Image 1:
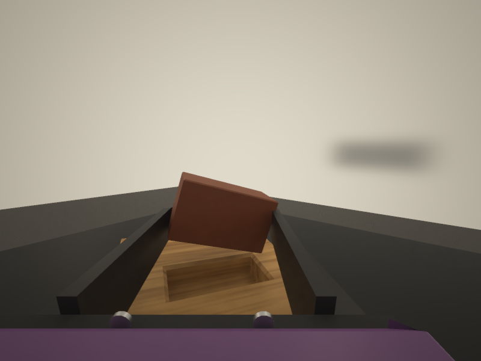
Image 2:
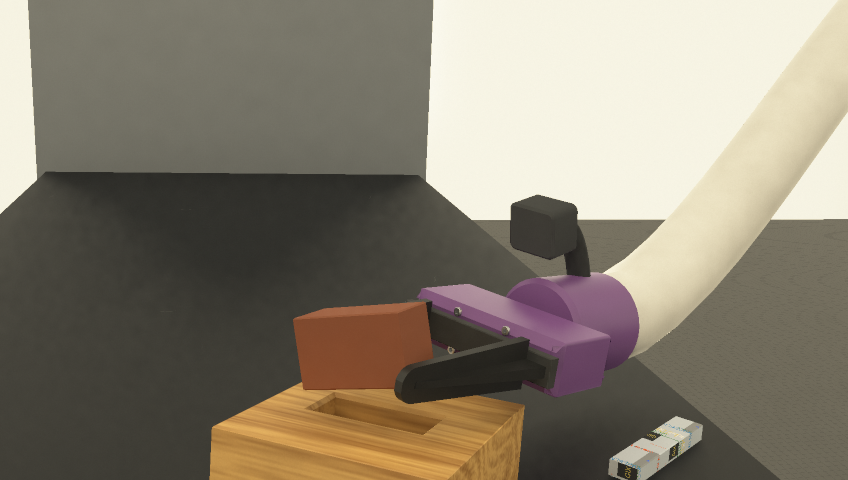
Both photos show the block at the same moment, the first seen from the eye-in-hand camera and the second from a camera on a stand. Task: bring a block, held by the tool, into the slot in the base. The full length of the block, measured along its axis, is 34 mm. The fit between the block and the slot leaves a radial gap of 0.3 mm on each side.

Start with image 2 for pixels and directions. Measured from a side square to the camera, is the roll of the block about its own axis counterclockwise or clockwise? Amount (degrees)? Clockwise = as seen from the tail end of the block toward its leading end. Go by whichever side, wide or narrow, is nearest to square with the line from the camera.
clockwise, 34 degrees
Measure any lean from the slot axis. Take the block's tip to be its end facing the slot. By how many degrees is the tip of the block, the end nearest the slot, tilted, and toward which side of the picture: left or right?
12° to the right
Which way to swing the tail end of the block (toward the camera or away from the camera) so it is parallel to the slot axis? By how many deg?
toward, 6 degrees
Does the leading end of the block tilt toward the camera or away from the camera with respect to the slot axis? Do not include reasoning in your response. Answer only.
toward
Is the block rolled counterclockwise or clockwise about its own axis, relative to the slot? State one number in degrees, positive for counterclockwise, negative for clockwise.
-6
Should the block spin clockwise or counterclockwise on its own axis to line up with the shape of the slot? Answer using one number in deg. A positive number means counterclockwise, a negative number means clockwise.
6
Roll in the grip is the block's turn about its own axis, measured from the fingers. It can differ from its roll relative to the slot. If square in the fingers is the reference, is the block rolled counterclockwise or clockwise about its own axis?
counterclockwise
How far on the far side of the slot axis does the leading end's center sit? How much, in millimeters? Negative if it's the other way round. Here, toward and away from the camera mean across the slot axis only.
-9.9
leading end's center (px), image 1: [214, 237]
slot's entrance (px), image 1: [217, 272]
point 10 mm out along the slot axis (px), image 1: [218, 257]
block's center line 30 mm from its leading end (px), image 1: [227, 193]
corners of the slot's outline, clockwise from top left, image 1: [166, 267], [251, 254], [270, 277], [169, 299]
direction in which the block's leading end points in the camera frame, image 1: [-0.29, 0.95, 0.12]
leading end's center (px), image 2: [369, 382]
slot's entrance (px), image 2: [376, 412]
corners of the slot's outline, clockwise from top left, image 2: [309, 408], [336, 393], [442, 416], [420, 432]
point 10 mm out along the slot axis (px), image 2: [377, 392]
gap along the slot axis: 17.7 mm
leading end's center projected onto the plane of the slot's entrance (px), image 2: [366, 418]
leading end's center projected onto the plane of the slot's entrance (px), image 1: [212, 262]
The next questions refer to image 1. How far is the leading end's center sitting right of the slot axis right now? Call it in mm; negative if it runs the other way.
-3.5
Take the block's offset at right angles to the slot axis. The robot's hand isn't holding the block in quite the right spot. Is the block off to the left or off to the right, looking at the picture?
It's off to the left.
